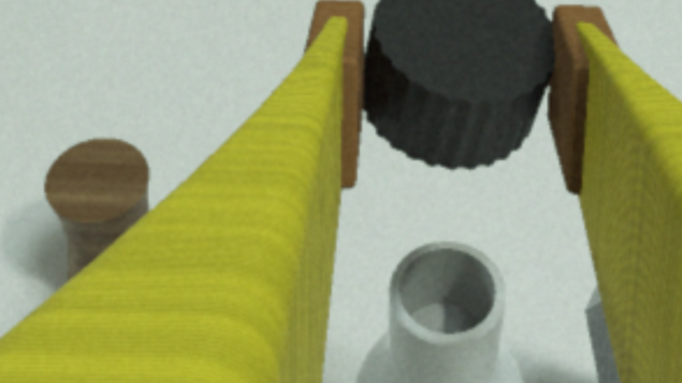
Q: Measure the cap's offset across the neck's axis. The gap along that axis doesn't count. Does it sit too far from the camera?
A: Yes.

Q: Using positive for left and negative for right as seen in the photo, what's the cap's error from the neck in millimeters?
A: +2.1 mm

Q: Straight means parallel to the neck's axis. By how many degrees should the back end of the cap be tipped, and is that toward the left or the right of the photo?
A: 8°, toward the left.

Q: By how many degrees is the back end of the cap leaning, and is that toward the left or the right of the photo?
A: 8°, toward the right.
